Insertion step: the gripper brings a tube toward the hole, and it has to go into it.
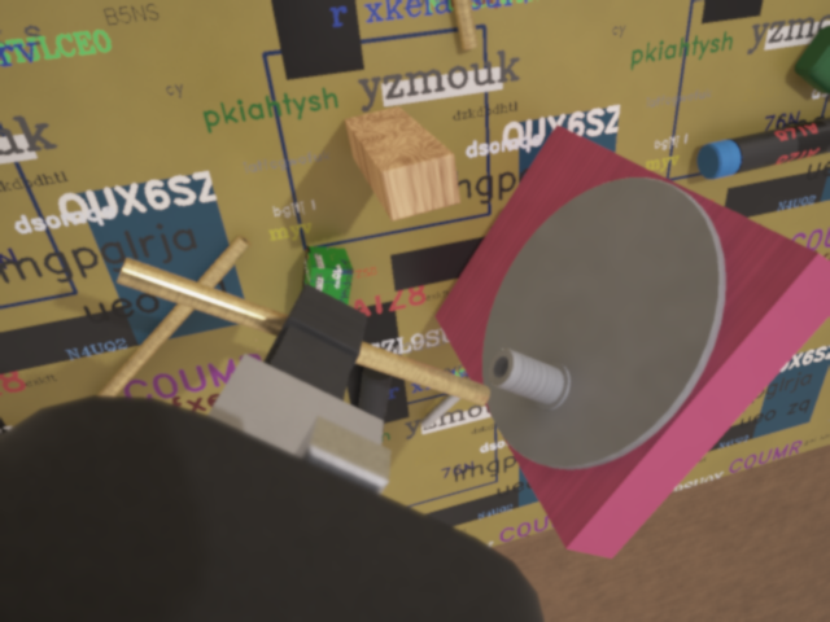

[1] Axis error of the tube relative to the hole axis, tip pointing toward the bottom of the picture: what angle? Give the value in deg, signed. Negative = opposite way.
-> 0.0

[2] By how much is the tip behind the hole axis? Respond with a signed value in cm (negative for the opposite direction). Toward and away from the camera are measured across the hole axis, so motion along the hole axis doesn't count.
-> 0.39

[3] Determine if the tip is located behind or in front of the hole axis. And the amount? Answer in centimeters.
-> Behind, 0.39 cm

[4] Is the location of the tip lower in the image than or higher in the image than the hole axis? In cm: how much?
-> Lower, 1.16 cm

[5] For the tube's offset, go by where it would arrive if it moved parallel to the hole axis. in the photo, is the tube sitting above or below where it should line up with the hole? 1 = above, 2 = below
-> 2

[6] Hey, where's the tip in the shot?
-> (483, 395)

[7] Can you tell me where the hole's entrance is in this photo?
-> (500, 367)

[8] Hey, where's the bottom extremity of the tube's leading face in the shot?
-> (480, 404)

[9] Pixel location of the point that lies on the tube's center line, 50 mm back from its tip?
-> (362, 353)

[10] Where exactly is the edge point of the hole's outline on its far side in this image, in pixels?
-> (494, 365)

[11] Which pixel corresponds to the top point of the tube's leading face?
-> (486, 386)

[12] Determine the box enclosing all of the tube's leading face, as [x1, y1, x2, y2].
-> [477, 385, 490, 405]

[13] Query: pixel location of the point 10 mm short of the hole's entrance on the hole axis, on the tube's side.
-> (478, 358)

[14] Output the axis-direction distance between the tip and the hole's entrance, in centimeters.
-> 0.01 cm

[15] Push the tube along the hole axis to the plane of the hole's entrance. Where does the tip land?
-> (483, 395)

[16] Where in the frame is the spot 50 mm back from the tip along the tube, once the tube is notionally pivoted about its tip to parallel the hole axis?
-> (362, 353)
